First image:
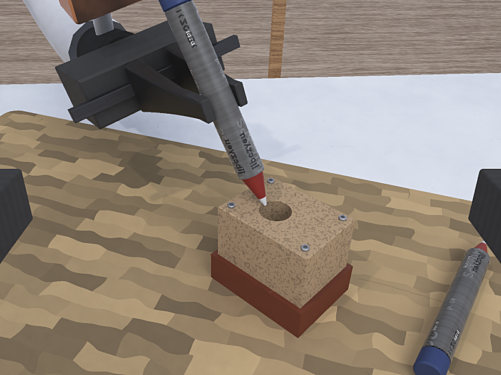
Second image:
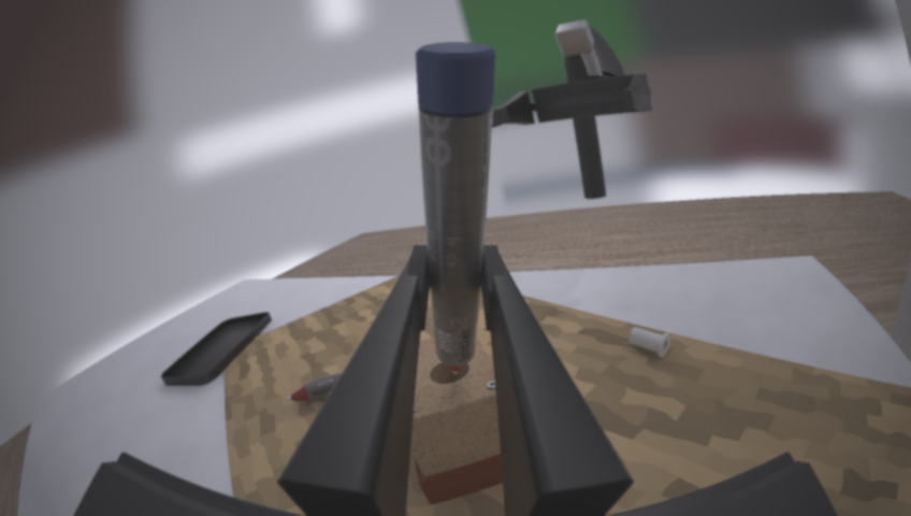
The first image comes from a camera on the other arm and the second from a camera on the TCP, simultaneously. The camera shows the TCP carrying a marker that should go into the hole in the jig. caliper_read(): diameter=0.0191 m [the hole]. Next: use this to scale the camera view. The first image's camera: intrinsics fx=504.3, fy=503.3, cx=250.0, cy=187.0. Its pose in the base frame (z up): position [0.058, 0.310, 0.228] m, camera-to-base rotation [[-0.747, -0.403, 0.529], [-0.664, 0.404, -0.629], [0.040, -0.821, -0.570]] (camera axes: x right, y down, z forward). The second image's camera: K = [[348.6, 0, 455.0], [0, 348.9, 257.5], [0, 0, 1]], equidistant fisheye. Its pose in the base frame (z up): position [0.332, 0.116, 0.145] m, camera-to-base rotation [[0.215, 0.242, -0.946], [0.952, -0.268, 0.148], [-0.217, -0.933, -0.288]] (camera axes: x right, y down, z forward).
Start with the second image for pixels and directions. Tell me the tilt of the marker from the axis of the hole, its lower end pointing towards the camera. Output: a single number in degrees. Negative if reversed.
-29
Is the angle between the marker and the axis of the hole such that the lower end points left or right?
Left
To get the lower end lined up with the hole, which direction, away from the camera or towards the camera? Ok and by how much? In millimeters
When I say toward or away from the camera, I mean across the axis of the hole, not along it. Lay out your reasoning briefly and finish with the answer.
The second image: lower end at [455, 372], hole at [449, 371]
The first image: lower end at [265, 205], hole at [275, 210]
Let g be the gap along the axis, d the offset away from the second image's camera, and s the offset to the right in the second image
s ≈ 2.5 mm
In the second image it looks -1.5 mm out along the axis: 0.82 g + 0.57 d - 0.01 s = -1.5
In the first image it looks 2.9 mm out along the axis: 0.8 g - 0.38 d - 0.47 s = 2.9
Solving: g = 2.3 mm, d = -5.9 mm
Answer: 5.9 mm away
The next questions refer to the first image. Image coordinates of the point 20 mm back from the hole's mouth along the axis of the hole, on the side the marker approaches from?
[277, 182]
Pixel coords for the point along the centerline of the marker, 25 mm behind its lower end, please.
[248, 166]
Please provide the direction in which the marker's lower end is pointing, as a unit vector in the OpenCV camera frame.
[0.39, 0.87, 0.30]
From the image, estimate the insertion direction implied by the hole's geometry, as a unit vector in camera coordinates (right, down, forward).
[-0.04, 0.82, 0.57]
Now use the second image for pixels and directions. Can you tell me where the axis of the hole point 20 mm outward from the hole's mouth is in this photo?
[439, 335]
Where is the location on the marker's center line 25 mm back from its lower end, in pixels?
[455, 343]
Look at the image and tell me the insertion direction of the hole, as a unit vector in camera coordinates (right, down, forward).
[0.22, 0.93, 0.29]
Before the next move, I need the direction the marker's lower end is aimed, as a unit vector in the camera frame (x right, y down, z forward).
[0.00, 0.72, 0.70]
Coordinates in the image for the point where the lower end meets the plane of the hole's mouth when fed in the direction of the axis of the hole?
[456, 376]
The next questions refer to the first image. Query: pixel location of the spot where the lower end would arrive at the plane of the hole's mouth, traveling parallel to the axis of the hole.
[265, 208]
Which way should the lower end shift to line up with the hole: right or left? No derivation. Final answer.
Right
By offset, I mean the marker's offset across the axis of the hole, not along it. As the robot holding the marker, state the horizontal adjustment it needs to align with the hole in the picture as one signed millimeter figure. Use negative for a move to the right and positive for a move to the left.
-6.1 mm
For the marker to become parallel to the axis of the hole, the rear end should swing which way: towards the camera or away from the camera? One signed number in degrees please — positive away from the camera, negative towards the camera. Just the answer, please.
-14
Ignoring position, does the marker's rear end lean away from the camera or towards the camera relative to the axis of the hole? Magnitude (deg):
14° away
